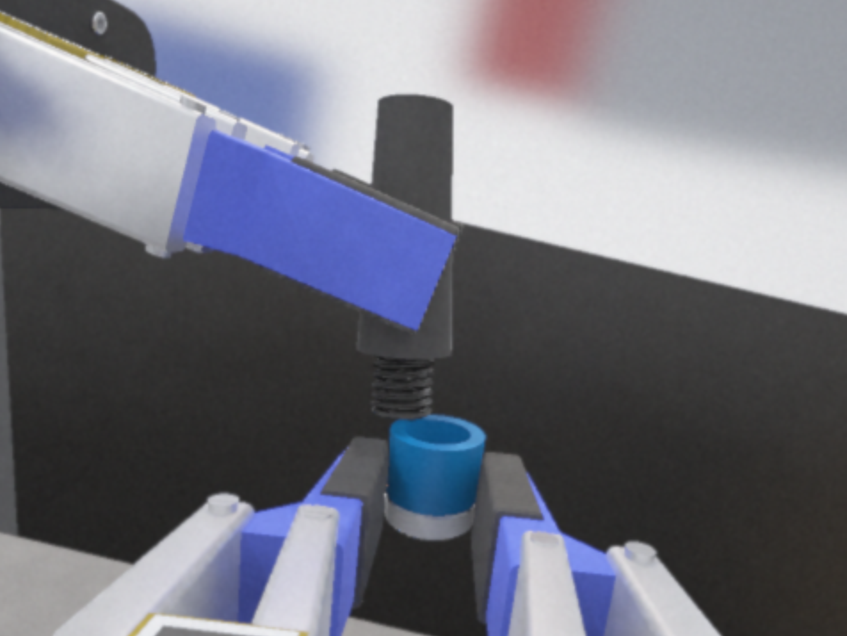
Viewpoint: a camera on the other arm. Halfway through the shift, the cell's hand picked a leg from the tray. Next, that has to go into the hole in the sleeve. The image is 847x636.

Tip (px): (401, 412)
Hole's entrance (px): (437, 431)
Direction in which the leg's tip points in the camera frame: [-0.06, 0.97, 0.25]

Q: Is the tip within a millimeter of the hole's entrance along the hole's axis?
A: Yes
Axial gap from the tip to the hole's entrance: 0.8 mm
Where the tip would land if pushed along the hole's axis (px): (401, 415)
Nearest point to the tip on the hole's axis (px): (438, 428)

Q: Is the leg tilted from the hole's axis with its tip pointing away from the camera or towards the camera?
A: Towards

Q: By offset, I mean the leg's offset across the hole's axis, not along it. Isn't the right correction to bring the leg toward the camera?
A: Yes

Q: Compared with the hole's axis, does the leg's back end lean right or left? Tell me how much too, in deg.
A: Left, 2°

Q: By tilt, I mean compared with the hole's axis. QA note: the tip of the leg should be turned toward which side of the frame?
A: Left
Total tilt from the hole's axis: 5°
